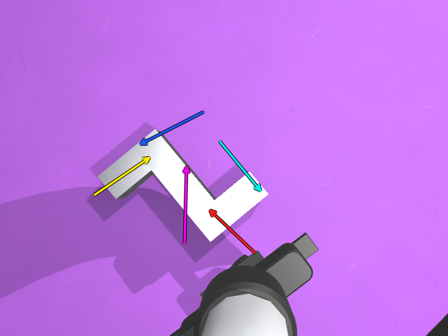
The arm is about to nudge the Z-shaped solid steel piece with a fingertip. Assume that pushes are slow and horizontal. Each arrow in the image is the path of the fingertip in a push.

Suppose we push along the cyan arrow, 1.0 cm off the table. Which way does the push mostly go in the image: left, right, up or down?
down

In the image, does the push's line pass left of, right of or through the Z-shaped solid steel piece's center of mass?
Right of it

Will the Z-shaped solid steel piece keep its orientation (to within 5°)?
No.
